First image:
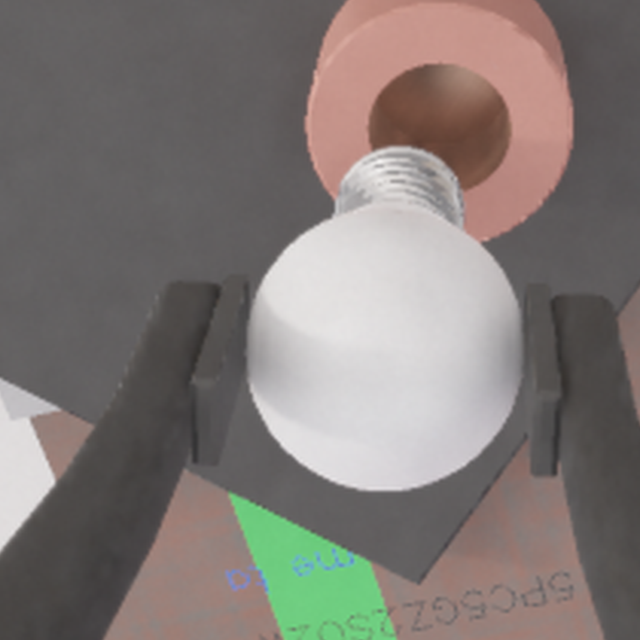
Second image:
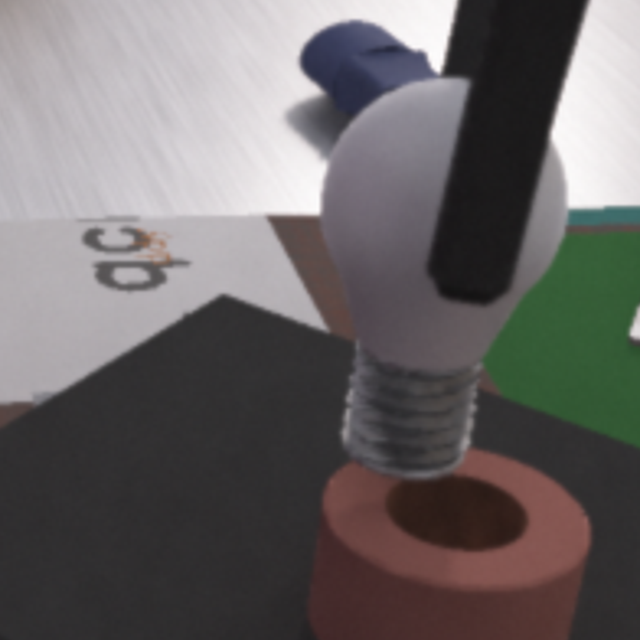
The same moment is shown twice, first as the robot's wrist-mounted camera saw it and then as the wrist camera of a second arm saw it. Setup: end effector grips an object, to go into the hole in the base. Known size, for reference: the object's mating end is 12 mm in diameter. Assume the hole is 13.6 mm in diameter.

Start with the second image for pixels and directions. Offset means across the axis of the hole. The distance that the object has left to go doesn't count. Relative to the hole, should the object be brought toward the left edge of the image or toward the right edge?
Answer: It should be brought toward the right edge.

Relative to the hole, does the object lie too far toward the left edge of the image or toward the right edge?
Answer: It lies too far toward the left edge.

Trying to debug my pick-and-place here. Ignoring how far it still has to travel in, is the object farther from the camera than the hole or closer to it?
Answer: Farther

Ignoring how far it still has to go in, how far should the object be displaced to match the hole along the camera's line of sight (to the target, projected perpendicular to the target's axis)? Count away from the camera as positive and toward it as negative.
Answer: -2.8 mm
